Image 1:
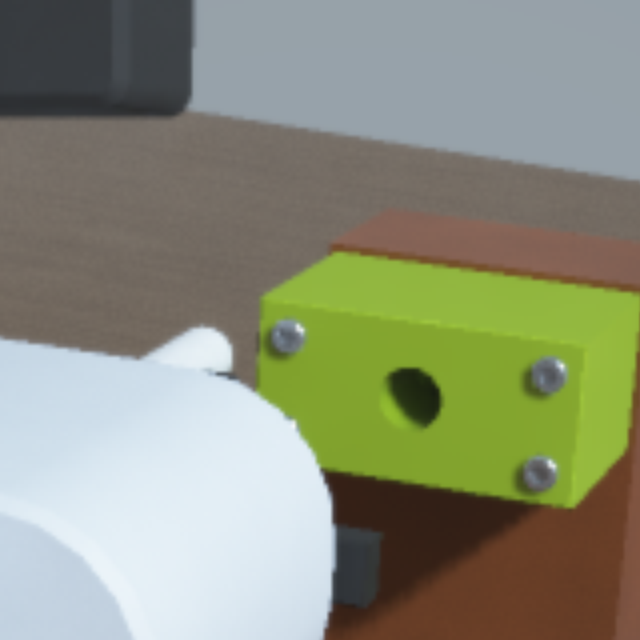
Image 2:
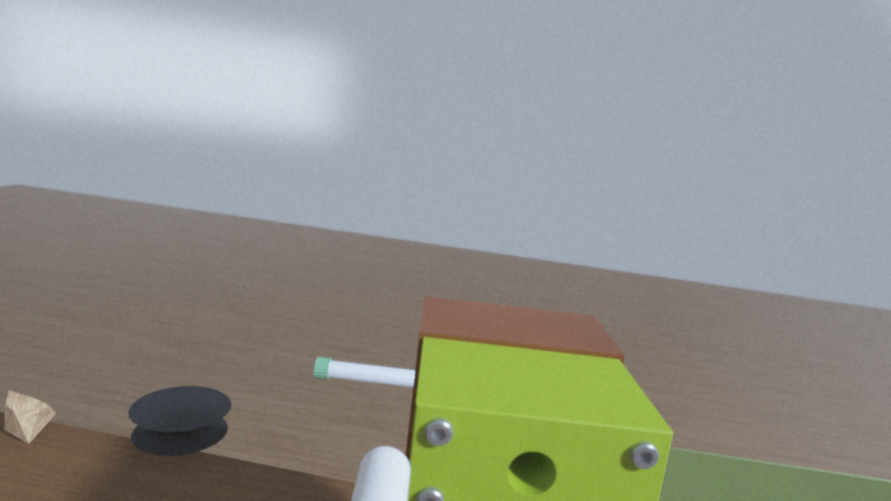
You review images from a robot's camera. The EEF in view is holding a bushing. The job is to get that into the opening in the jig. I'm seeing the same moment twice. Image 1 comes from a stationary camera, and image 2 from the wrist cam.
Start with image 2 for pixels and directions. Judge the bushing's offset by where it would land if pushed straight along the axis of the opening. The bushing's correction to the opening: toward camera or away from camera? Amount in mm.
Away from camera, 11 mm.
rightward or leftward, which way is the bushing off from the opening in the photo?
leftward
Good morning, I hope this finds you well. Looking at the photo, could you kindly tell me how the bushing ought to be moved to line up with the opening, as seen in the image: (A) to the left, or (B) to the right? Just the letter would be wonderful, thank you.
B
